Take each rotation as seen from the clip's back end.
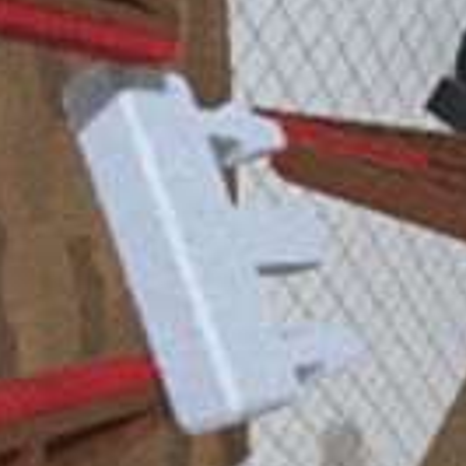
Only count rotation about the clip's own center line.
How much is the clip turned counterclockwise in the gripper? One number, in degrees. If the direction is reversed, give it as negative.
22.8

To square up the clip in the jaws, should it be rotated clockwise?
yes
